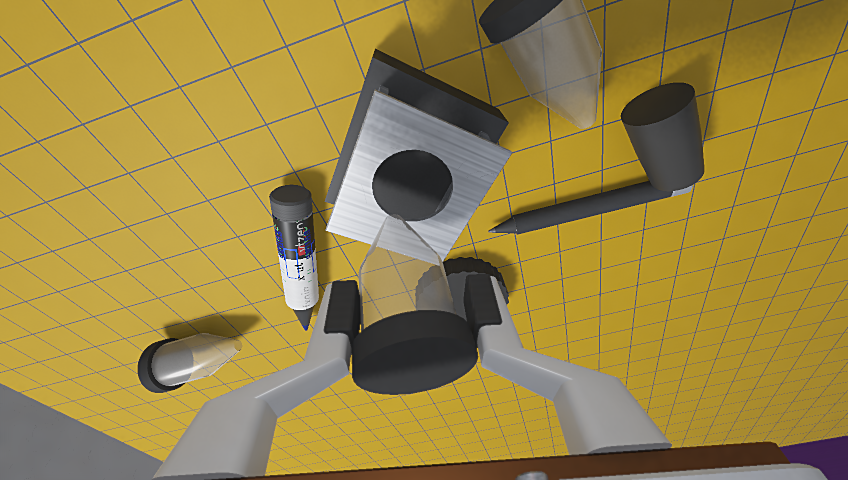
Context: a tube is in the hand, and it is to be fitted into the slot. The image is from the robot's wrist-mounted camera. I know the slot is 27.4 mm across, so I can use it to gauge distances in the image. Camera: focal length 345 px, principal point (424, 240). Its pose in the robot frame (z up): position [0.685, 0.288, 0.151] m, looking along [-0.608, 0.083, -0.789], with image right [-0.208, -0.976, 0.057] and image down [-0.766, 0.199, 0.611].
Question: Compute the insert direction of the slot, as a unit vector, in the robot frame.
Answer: [0.00, 0.00, -1.00]
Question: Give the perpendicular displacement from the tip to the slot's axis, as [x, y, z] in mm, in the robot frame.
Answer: [9.0, -9.1, 0.0]
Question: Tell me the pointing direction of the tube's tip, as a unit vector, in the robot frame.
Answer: [0.17, 0.08, -0.98]
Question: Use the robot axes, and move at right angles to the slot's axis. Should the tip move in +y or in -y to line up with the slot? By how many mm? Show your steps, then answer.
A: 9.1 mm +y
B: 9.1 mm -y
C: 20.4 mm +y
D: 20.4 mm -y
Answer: Move right ≈ 6.8 mm, along [-0.23, -0.97, 0.00]
Move away from the camera ≈ -10.9 mm, along [-0.97, 0.23, 0.00]
y: 6.8 × -0.97 + -10.9 × 0.23 = -9.1 mm
Final answer: B
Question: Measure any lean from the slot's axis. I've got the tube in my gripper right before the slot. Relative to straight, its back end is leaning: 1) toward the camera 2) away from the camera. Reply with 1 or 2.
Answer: 2
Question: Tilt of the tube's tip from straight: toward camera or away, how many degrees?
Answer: Toward, 8°
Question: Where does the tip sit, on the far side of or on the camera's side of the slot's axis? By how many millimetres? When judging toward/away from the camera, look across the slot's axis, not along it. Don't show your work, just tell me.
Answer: Far side, 10.9 mm
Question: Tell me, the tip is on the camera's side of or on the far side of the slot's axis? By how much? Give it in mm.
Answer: Far side, 10.9 mm
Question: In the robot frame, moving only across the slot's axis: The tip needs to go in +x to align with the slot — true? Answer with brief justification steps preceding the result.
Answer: Move right ≈ 6.8 mm, along [-0.23, -0.97, 0.00]
Move away from the camera ≈ -10.9 mm, along [-0.97, 0.23, 0.00]
x: 6.8 × -0.23 + -10.9 × -0.97 = 9.0 mm
Final answer: Yes
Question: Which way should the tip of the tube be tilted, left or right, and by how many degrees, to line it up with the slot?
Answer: Right, 7 degrees
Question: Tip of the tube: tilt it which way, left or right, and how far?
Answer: 7° to the right
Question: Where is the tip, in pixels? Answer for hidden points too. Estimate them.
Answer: (393, 221)
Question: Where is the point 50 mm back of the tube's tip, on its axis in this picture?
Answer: (414, 356)
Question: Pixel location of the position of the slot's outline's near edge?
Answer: (412, 149)
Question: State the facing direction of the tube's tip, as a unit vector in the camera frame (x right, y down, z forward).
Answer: [-0.17, -0.71, 0.68]
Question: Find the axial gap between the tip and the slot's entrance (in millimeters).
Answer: 3.6 mm
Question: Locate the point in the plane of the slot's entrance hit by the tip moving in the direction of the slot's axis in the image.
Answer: (393, 215)
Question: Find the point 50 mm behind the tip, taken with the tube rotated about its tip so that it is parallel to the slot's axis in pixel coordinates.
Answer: (390, 343)
